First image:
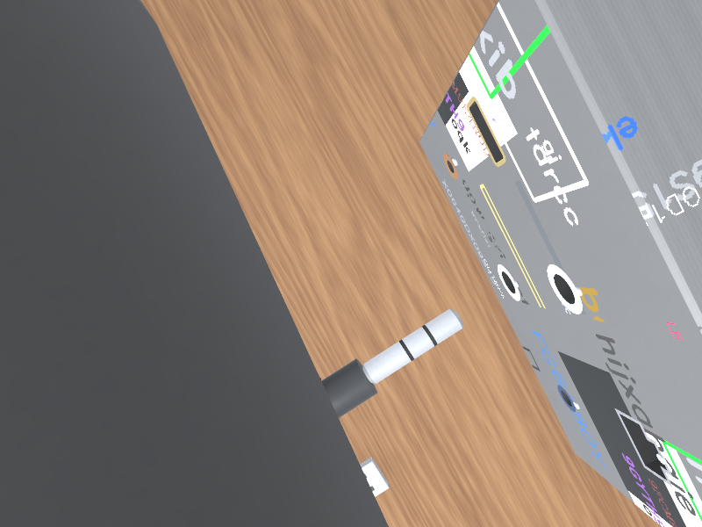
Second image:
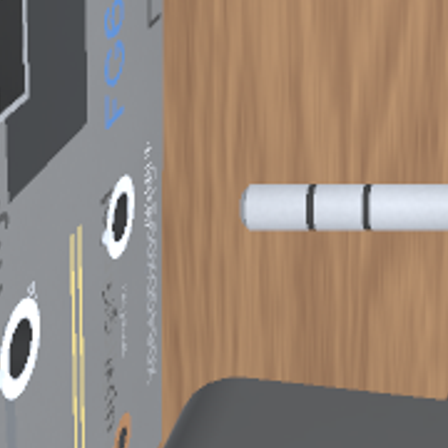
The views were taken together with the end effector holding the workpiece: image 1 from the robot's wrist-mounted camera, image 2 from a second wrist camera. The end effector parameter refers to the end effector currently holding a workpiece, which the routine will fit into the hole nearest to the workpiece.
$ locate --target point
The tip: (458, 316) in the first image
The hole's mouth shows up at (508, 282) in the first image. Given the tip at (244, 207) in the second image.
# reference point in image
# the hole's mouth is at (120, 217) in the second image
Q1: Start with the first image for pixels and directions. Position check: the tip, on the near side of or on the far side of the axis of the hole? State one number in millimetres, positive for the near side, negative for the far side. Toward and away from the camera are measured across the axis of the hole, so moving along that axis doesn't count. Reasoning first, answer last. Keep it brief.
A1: The first image: tip at (458, 316), hole at (508, 282)
The second image: tip at (244, 207), hole at (120, 217)
Let g be the gap along the axis, d the offset away from the first image's camera, and s the offset downward in the first image
s ≈ 2.2 mm
In the first image it looks 16.1 mm out along the axis: 0.97 g + 0.26 d = 16.1
In the second image it looks -2.9 mm across the axis (down is positive): -0.61 d - 0.79 s = -2.9
Solving: g = 16.1 mm, d = 1.9 mm
So: -1.9

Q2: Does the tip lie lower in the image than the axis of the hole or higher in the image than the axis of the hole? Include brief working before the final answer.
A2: Tip at (458, 316), hole at (508, 282)
Gap along the axis ≈ 16.2 mm
Pushed straight in, it lands at (511, 290)
Its miss has a component of 8.3 px toward the bottom of the picture
Scale that way ≈ 3.72 px/mm
Offset = 8.3 / 3.72 = 2.2 mm
So: Lower

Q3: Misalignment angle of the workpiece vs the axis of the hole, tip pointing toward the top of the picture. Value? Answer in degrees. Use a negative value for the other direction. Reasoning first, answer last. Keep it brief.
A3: Tip at (458, 316)
30 mm back along its center line: (366, 375)
If it were straight, that would be at (361, 365)
The difference has a component of 11.5 px toward the bottom of the picture
At about 3.71 px/mm, that's 11.5 / 3.71 = 3.1 mm
Its tail end leans asin(3.1 / 30) = 6° that way, so its tip points toward the top of the picture
So: +6
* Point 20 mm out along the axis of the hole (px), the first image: (443, 315)
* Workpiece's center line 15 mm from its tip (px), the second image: (354, 207)
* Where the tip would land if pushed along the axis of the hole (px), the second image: (123, 195)

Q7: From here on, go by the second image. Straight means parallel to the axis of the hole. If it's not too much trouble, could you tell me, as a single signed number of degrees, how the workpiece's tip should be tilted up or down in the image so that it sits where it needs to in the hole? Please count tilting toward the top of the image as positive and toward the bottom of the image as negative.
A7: +5°

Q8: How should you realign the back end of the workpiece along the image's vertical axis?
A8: Tilt it down
